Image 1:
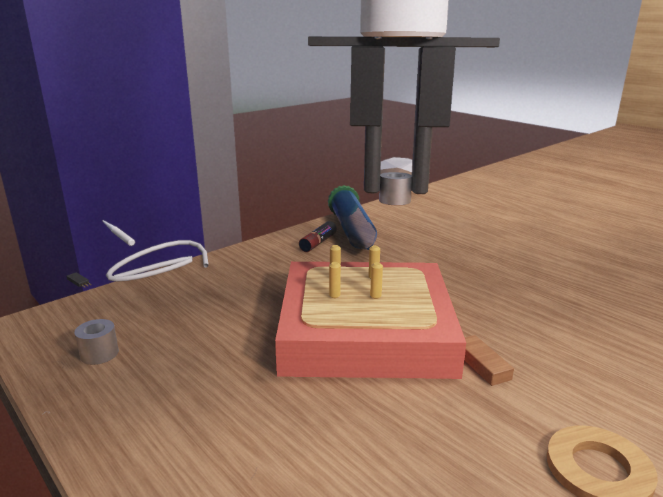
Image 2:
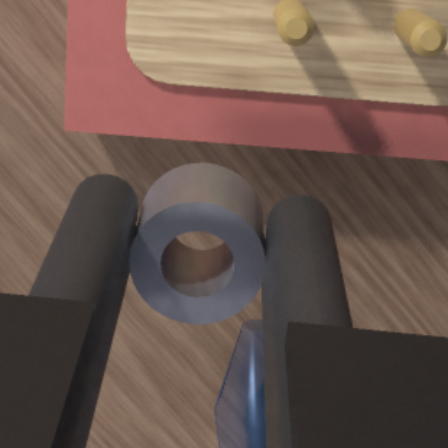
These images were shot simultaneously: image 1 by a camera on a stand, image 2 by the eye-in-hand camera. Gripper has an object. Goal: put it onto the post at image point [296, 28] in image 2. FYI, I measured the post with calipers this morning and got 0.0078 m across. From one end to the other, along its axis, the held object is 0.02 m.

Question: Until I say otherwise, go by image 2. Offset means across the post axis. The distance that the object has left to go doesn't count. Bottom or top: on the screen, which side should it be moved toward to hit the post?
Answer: top

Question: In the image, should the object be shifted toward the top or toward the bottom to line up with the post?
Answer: Toward the top

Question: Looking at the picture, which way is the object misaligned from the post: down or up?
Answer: Down

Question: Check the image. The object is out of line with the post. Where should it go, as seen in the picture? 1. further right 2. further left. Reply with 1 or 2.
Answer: 1

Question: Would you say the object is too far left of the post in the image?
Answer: Yes

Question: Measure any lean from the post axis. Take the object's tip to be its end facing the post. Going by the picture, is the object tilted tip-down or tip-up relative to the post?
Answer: tip-up

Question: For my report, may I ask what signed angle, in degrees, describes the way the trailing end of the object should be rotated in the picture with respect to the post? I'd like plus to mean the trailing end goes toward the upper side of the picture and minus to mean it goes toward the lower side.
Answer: +4°
